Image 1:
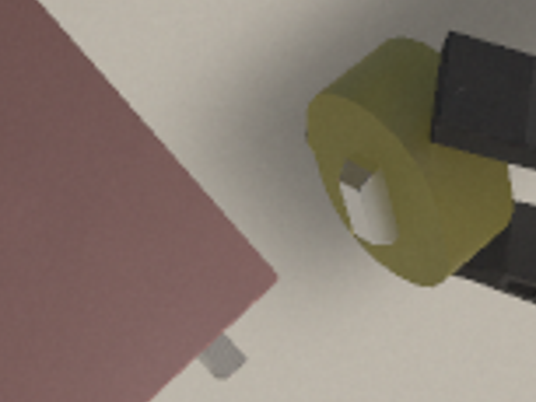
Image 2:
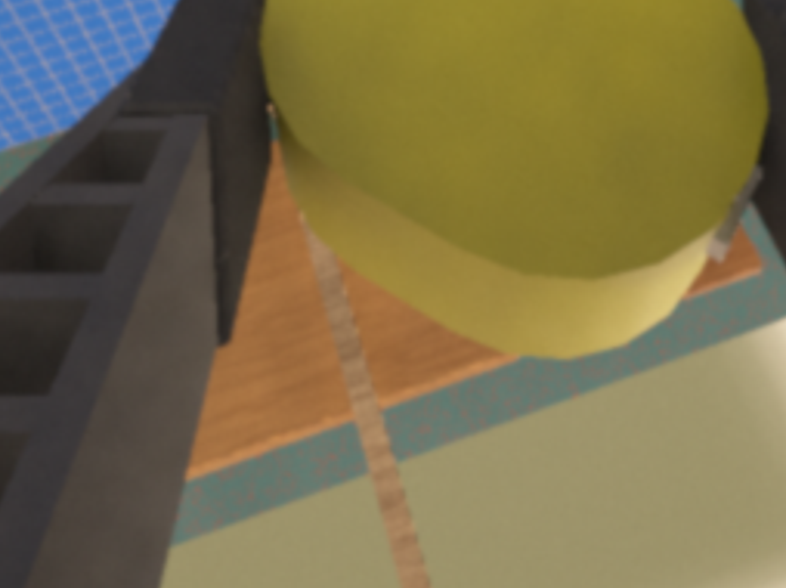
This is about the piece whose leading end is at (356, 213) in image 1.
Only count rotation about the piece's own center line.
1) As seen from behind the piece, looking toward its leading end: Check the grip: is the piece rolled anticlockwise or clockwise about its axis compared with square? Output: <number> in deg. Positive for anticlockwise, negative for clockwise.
-32
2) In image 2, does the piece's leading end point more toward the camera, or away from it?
Away
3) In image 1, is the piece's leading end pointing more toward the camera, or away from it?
Toward
